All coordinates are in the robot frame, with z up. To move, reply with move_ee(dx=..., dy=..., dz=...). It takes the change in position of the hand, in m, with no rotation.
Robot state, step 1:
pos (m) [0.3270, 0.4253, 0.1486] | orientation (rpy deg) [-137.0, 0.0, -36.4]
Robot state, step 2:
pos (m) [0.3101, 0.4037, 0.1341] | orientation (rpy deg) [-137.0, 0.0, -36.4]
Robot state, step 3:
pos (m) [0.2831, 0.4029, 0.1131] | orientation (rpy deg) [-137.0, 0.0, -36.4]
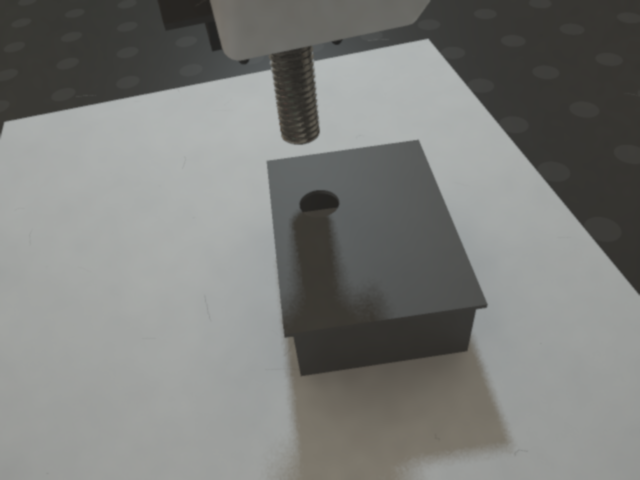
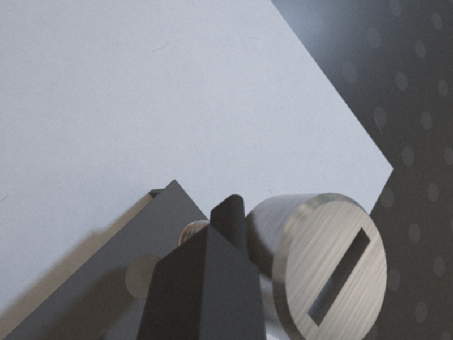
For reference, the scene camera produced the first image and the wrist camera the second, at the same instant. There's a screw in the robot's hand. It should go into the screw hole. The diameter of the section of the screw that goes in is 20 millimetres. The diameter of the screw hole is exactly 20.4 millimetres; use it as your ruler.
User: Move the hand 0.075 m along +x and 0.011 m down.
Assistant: move_ee(dx=0.0750, dy=0.0000, dz=-0.0110)
